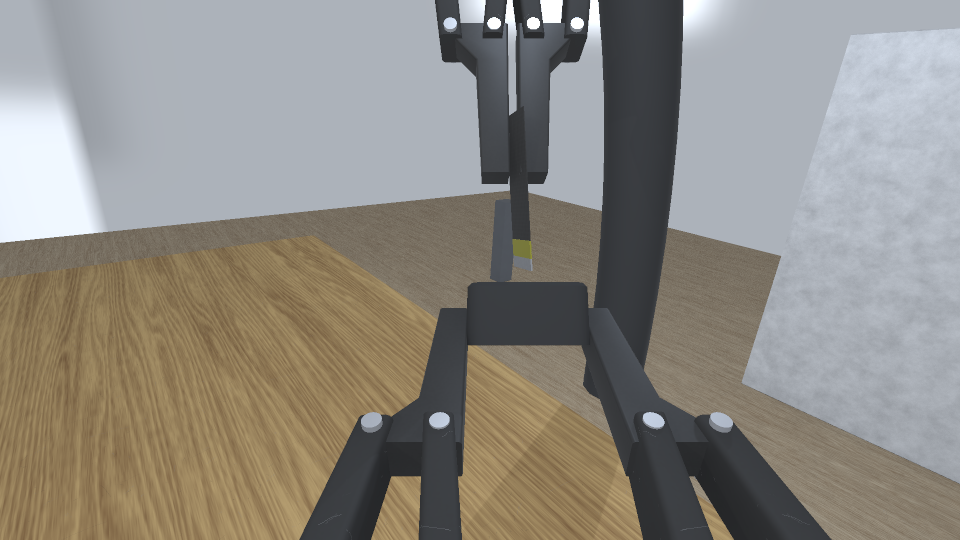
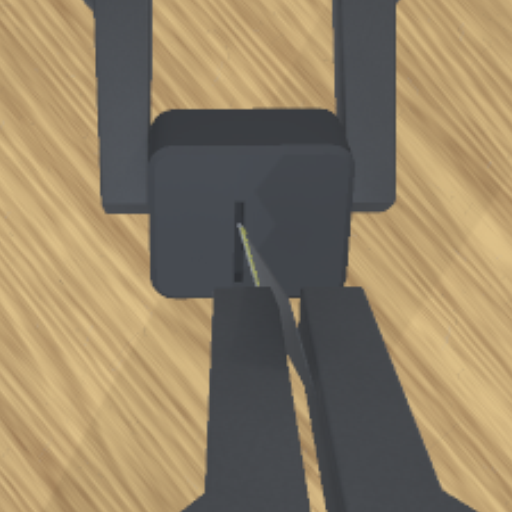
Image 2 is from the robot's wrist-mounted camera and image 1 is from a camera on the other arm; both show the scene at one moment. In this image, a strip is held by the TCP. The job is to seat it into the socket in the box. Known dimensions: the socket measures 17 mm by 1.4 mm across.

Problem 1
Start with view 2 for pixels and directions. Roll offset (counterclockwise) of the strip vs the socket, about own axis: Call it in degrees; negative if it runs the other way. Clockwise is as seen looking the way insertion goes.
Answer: 16

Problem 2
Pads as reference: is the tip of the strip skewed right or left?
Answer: left

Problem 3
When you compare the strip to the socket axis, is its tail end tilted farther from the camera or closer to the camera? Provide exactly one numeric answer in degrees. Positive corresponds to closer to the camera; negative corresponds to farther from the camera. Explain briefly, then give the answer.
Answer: Tip at [251, 265]
50 mm back along its center line: [301, 352]
If it were straight, that would be at [273, 456]
The difference has a component of 89.5 px closer to the camera
At about 6.1 px/mm, that's 89.5 / 6.1 = 14.7 mm
Its tail end leans asin(14.7 / 50) = 17° that way, so its tip points farther from the camera
So: 17

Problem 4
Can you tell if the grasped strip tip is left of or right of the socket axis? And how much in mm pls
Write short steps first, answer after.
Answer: Tip at [251, 265], socket at [239, 243]
Gap along the axis ≈ 7.5 mm
Pushed straight in, it lands at [248, 245]
Its miss has a component of 9.1 px right
Scale that way ≈ 5.42 px/mm
Offset = 9.1 / 5.42 = 1.7 mm
So: right, 1.7 mm

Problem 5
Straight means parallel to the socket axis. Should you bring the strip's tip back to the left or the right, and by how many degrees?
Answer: The right, 6°

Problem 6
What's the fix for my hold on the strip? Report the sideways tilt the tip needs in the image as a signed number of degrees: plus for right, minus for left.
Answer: 6°

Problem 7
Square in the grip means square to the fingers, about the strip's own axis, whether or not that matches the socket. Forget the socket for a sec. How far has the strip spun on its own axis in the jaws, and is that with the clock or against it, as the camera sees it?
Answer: 16 degrees against the clock

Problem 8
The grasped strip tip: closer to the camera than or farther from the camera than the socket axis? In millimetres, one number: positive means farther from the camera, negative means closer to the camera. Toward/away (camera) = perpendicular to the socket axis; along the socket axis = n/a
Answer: 0.5
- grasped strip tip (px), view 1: [522, 268]
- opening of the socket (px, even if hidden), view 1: [528, 289]
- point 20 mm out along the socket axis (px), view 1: [527, 233]
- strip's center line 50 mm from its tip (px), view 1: [514, 119]
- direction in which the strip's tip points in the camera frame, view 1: [0.07, 0.99, 0.13]
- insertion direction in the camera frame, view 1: [0.00, 0.98, -0.18]
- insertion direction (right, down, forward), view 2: [0.00, -0.44, 0.90]
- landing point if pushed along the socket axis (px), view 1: [523, 289]

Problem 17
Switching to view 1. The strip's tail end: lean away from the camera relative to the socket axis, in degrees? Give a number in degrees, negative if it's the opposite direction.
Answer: -18

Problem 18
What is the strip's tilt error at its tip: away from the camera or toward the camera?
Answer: The tip is off by 18° away from the camera.
